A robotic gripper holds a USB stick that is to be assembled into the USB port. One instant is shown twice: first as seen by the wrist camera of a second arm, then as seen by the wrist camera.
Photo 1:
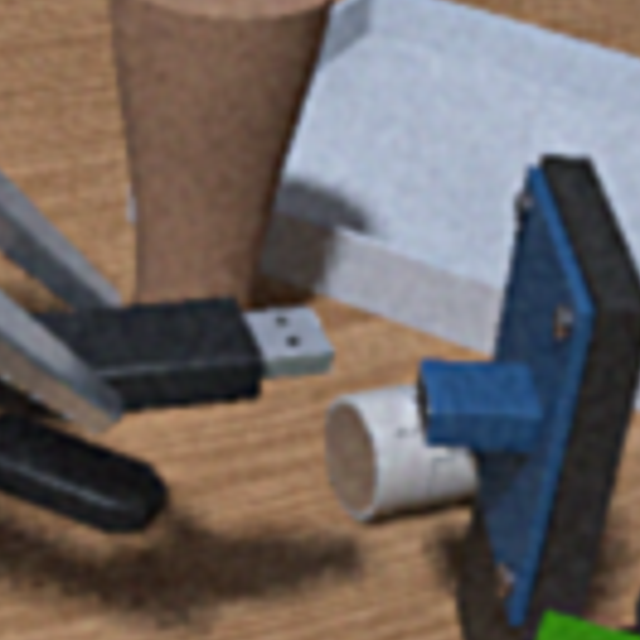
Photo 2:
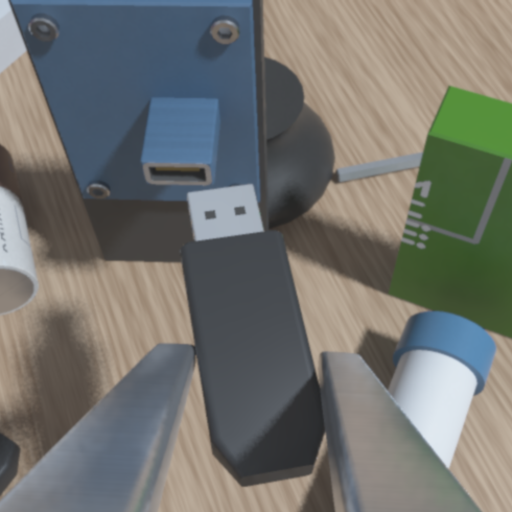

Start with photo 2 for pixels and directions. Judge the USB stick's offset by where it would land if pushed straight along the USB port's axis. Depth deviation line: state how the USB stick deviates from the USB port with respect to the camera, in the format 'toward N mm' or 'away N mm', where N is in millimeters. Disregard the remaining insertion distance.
toward 20.9 mm

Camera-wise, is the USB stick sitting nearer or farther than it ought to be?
nearer

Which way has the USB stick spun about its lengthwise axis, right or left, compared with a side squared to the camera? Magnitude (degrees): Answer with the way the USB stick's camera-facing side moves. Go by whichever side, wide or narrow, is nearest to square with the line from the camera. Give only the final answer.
6° right

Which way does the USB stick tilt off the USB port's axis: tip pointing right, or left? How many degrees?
13° left

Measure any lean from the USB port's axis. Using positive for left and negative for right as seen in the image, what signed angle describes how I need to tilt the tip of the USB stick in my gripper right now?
-13°

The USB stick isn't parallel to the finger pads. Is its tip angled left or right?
Left

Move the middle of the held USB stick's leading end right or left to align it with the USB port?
Left

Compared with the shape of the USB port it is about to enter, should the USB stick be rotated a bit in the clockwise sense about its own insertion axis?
No
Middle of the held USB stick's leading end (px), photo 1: (321, 340)
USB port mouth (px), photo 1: (422, 402)
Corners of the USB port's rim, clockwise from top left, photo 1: (419, 369), (429, 411), (424, 435), (415, 393)
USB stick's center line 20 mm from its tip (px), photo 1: (197, 351)
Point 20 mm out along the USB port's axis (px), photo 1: (303, 396)
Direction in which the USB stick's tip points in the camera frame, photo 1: [0.99, -0.09, 0.12]
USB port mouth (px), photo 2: (177, 174)
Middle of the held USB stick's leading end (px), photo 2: (220, 195)
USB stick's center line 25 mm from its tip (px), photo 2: (244, 313)
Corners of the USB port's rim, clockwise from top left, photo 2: (148, 166), (204, 167), (206, 181), (151, 180)
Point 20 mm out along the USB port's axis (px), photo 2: (167, 250)
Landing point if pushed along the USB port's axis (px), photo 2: (228, 112)
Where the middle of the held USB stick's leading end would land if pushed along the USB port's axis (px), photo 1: (449, 346)

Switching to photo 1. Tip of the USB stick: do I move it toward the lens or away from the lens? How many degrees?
Toward the lens, 11°

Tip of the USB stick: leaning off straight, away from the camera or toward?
Away

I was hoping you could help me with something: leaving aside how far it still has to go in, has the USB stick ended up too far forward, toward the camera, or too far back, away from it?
forward

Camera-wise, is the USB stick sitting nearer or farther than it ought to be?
nearer
